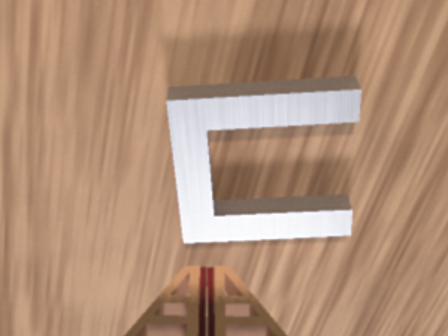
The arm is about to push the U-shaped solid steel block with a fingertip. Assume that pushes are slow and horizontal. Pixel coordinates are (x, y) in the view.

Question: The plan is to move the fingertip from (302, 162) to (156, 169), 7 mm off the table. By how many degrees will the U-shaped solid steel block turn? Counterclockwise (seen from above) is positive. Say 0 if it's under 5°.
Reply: 0
